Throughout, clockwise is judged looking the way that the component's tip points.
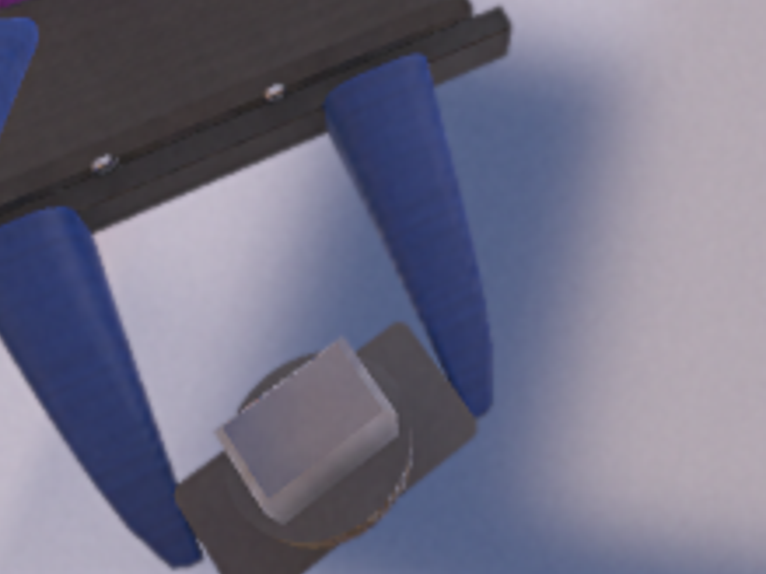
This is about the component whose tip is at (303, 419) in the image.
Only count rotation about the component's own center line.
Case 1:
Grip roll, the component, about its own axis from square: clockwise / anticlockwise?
Clockwise
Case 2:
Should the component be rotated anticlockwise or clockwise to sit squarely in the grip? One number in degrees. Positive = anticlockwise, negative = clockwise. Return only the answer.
11
